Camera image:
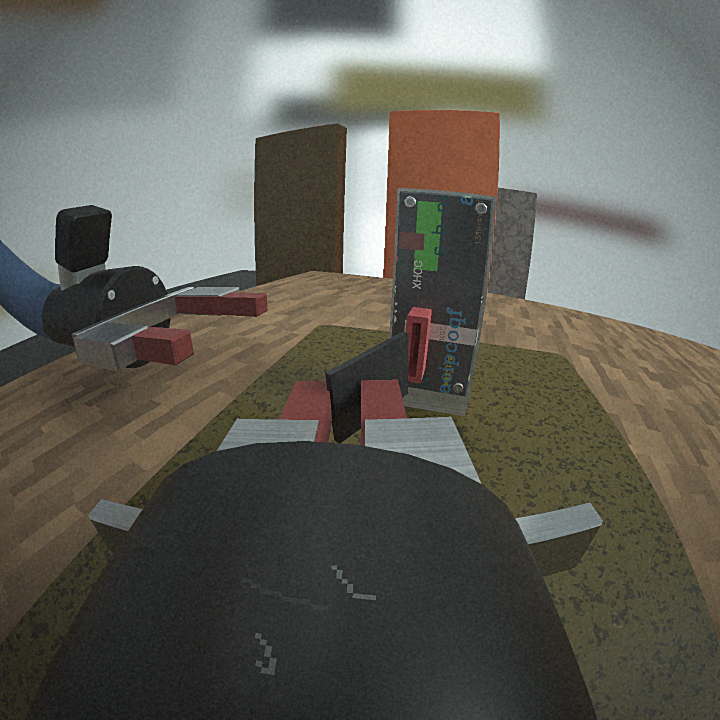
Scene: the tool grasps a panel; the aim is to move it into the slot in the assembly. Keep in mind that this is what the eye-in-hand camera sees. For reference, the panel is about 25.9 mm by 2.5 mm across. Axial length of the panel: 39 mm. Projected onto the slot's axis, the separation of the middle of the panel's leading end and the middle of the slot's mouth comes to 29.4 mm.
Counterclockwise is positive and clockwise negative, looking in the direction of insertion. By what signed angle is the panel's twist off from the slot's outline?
+4°

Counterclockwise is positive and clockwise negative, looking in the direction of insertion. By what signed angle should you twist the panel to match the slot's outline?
-4°

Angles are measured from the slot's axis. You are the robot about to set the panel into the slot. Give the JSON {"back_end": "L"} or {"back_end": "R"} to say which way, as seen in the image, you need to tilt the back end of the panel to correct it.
{"back_end": "R"}

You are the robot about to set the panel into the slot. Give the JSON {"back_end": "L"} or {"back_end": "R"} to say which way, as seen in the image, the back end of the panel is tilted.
{"back_end": "L"}

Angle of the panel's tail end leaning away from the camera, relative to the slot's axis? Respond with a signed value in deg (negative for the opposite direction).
13

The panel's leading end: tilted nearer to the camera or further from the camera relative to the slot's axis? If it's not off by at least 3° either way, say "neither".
Nearer

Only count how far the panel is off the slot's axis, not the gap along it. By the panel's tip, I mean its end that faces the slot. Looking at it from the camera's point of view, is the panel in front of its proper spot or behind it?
front
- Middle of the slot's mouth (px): [414, 350]
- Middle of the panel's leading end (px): [405, 363]
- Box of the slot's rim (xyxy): [407, 322, 421, 377]
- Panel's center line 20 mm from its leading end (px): [371, 385]
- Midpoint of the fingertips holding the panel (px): [347, 394]
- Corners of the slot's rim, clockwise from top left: [412, 322], [421, 323], [415, 377], [407, 375]
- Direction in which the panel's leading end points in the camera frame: [0.67, -0.37, 0.64]
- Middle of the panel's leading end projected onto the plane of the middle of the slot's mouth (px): [416, 338]
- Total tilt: 26°
